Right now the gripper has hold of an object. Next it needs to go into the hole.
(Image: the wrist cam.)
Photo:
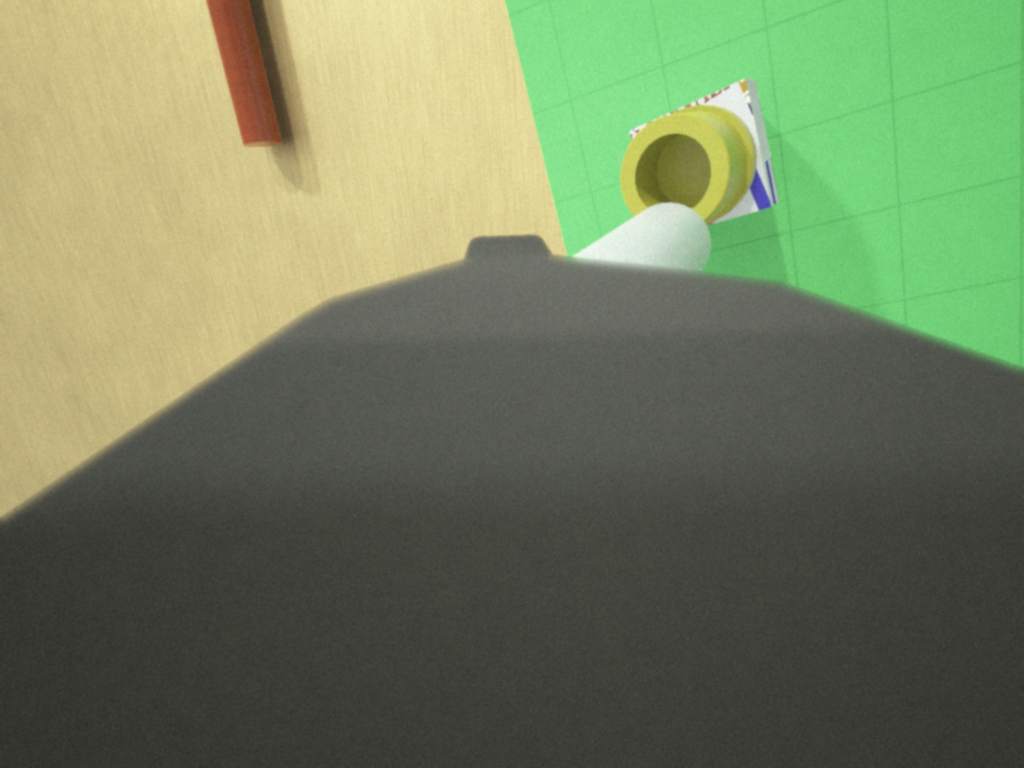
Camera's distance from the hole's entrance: 19.2 cm
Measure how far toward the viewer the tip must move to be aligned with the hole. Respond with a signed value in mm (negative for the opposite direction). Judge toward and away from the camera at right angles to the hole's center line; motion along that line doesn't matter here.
-4.9
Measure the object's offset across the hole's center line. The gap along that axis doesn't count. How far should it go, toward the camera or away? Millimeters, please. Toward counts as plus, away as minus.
-4.9 mm
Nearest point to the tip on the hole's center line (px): (626, 191)
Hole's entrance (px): (671, 176)
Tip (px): (666, 246)
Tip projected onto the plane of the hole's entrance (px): (705, 222)
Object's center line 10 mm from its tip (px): (656, 255)
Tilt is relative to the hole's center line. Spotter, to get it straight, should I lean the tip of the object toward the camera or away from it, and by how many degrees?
Toward the camera, 4°
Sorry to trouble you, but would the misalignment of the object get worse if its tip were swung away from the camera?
Yes
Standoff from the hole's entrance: 36.2 mm
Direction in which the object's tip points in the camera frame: [0.49, -0.44, 0.75]
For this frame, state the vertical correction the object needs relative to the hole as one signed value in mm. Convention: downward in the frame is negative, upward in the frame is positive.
+18.4 mm
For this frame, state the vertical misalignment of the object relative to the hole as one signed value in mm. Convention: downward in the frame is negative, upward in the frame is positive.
-18.4 mm
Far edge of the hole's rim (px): (637, 193)
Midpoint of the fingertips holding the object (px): (510, 366)
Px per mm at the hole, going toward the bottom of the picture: 3.1
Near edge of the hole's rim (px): (708, 157)
